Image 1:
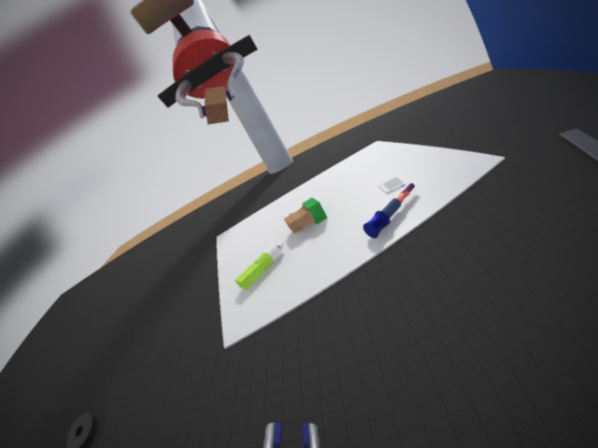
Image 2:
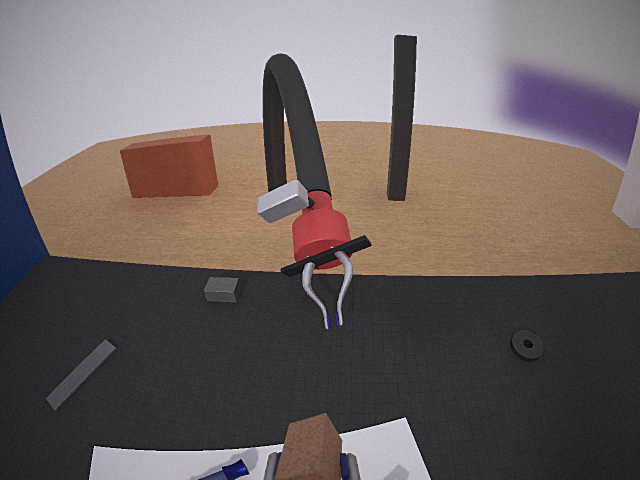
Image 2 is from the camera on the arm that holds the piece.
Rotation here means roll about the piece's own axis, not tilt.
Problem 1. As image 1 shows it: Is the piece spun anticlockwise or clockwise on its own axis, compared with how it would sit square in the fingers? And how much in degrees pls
26° clockwise

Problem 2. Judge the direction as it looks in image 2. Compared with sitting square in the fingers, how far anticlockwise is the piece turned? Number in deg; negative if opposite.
+26

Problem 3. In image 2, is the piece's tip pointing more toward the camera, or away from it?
away
